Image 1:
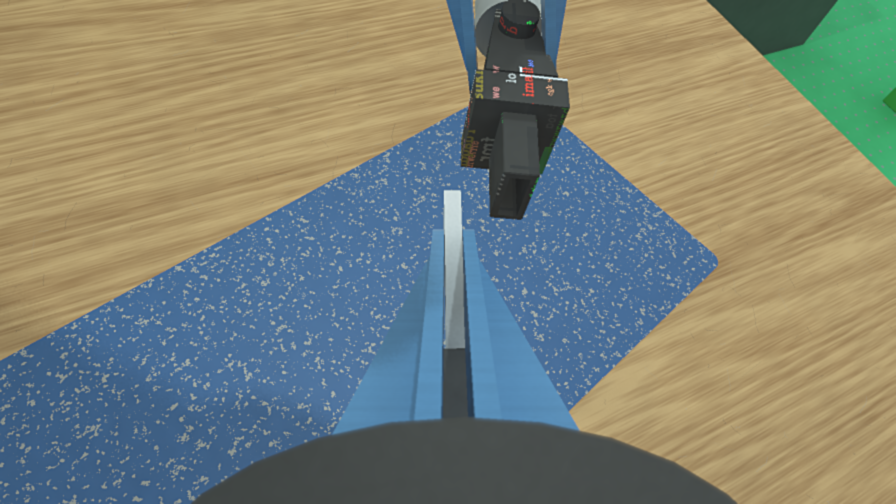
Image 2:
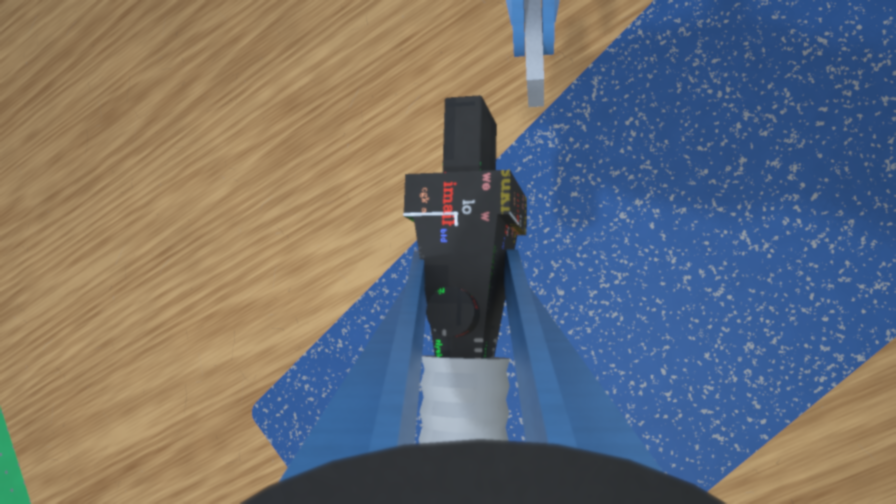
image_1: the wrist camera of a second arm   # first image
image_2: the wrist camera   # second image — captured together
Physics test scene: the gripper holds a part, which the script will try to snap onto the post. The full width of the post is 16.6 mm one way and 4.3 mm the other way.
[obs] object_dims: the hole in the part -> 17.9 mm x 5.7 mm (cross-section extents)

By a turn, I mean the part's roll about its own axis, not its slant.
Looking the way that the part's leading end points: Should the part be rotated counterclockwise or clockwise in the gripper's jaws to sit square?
clockwise

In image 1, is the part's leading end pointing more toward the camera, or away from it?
toward

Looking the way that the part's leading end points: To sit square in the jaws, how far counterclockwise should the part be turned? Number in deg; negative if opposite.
-13

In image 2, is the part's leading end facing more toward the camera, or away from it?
away

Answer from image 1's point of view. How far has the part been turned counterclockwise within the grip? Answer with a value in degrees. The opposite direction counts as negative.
-13
